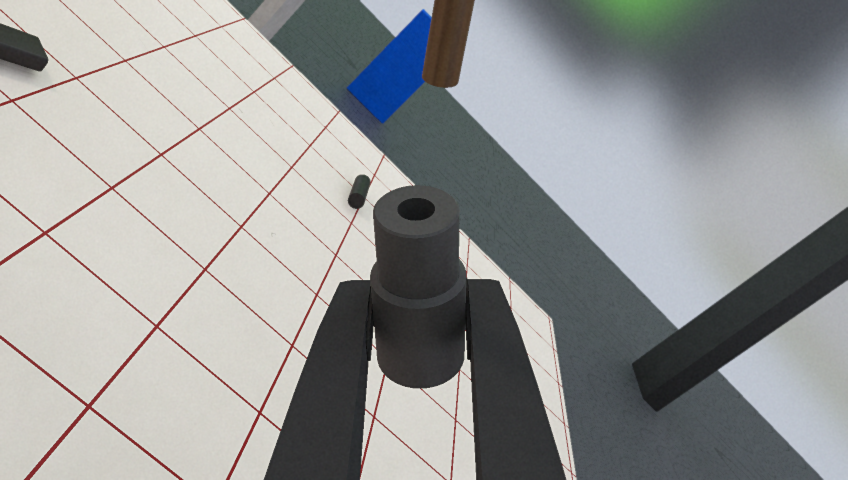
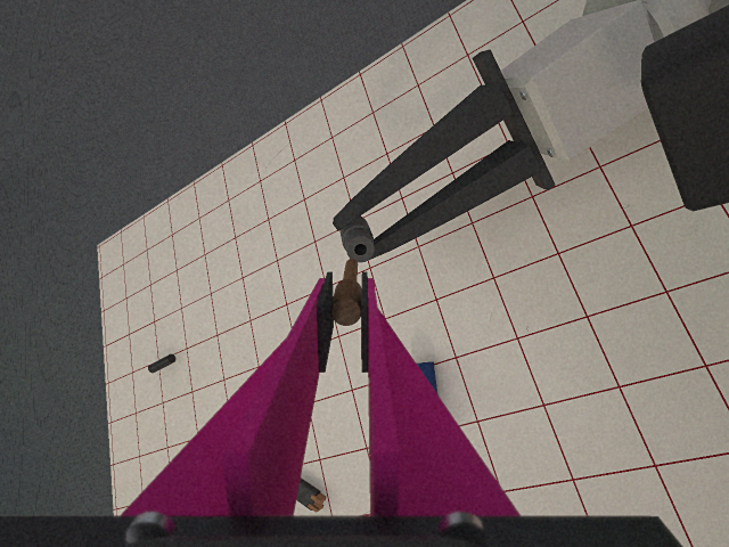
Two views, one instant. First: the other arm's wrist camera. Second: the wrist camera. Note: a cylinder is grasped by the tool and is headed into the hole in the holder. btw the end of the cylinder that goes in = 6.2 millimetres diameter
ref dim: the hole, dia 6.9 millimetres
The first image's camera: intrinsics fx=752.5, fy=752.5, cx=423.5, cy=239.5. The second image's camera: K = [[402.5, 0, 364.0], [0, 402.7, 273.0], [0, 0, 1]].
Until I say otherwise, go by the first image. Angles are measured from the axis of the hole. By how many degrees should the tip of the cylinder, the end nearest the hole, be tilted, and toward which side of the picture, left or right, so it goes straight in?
10° to the right

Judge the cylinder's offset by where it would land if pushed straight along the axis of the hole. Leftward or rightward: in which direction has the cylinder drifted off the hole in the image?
Rightward

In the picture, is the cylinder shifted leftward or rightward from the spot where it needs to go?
It's shifted rightward.

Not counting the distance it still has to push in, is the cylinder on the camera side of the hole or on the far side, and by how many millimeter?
On the far side, 5 mm.
